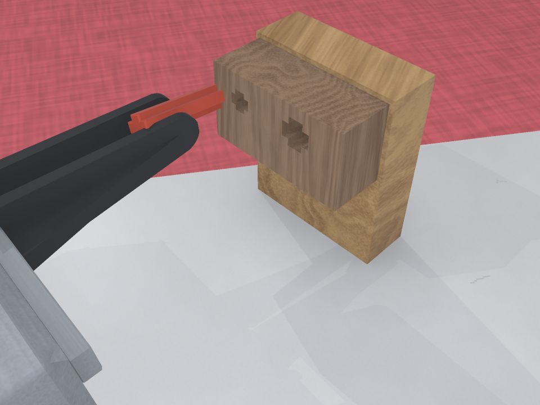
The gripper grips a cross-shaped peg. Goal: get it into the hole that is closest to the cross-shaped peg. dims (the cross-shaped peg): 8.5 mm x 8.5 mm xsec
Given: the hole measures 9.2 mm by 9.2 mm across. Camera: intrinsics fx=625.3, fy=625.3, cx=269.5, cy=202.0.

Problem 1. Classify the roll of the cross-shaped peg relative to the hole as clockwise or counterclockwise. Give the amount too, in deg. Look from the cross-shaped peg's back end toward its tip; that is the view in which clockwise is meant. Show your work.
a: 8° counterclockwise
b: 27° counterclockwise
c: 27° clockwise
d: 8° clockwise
Across its tip, its midline runs from (213,86) to (218,106)
Matched to the hole, that would run from (217,86) to (214,105)
So it's rolled about 27° counterclockwise
Answer: b
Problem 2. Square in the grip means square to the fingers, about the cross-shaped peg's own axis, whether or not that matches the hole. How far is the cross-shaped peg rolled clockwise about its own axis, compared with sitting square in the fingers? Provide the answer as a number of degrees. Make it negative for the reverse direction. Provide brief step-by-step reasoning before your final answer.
Across its tip, its midline runs from (213,86) to (218,106)
Square in the fingers, that would run from (217,86) to (214,105)
So it's rolled about 29° counterclockwise
Answer: -29
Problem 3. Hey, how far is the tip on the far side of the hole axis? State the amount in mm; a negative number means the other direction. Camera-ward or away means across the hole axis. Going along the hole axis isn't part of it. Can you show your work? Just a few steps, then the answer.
Tip at (216,96), hole at (239,101)
Gap along the axis ≈ 12.0 mm
Pushed straight in, it lands at (240,83)
Its miss has a component of 9.4 px towards the camera
Scale that way ≈ 1.49 px/mm
Offset = 9.4 / 1.49 = 6.3 mm
Answer: -6.3
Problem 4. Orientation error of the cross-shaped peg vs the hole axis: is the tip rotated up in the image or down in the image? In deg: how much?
Down, 4°
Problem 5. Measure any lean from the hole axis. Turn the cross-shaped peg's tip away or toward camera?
toward
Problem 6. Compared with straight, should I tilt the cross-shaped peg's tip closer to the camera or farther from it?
Closer to the camera.
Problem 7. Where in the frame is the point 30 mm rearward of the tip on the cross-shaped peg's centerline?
(157,119)
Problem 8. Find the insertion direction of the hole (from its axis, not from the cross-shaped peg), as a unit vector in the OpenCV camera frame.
[0.71, -0.48, 0.51]
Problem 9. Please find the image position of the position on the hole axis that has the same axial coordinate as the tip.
(215,115)
